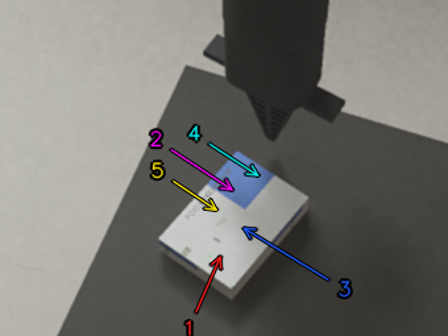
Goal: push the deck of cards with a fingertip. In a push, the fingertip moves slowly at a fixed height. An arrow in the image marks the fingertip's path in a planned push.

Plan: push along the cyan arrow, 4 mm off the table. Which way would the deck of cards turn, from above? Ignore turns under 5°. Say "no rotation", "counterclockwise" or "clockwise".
clockwise
